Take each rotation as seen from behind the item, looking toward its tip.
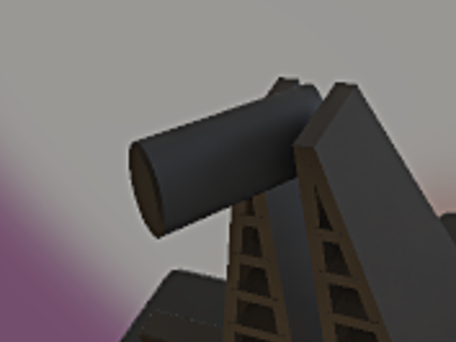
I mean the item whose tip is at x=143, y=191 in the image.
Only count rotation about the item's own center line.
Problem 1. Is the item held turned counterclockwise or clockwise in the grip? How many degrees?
16° clockwise

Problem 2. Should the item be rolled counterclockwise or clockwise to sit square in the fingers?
counterclockwise

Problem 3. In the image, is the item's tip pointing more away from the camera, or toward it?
toward
